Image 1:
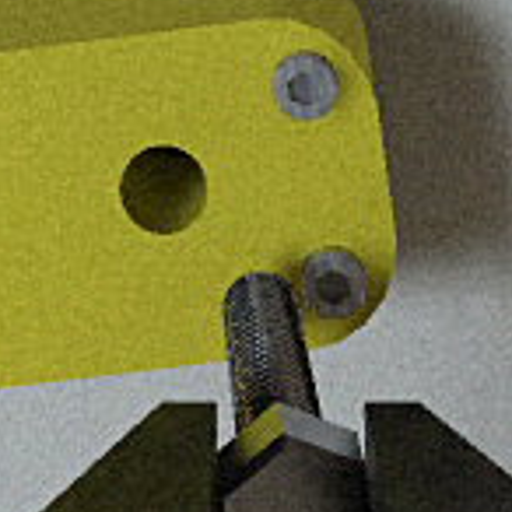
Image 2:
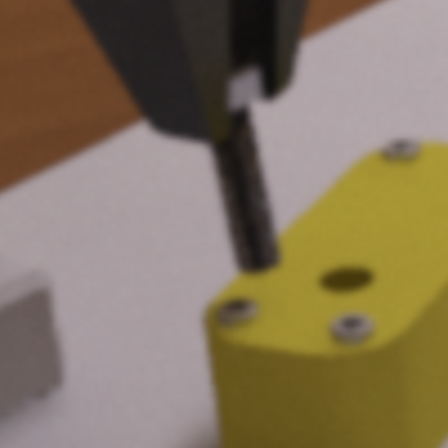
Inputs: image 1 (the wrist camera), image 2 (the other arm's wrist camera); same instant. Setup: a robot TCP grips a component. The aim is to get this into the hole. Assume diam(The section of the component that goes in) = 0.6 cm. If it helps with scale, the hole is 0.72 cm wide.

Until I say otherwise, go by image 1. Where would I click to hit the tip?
(259, 307)
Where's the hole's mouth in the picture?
(163, 189)
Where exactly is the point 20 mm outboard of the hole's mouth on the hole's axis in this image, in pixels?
(139, 303)
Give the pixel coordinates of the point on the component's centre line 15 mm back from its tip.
(276, 410)
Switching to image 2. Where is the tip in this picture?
(259, 263)
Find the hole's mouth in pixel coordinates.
(346, 279)
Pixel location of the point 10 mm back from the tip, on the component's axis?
(244, 194)
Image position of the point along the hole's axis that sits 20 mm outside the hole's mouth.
(329, 133)
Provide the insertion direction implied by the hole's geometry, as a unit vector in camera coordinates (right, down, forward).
[0.11, 0.90, 0.43]
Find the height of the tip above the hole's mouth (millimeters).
4.6 mm
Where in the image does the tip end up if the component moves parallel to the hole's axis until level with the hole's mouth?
(263, 296)
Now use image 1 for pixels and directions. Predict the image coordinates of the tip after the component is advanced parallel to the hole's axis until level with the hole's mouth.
(260, 281)
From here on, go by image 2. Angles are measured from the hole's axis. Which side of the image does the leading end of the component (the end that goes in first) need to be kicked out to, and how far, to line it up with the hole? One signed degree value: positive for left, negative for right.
4°
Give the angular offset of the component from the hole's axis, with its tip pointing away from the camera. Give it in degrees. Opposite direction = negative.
4
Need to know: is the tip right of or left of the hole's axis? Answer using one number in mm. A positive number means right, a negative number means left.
-10.4
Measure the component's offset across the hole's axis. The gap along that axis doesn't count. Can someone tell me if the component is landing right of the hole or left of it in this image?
It's landing left of it.
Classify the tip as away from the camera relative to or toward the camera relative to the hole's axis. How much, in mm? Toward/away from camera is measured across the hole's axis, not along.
Toward, 1.7 mm
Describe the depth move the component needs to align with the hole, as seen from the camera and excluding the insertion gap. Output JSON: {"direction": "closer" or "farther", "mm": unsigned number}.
{"direction": "farther", "mm": 1.7}
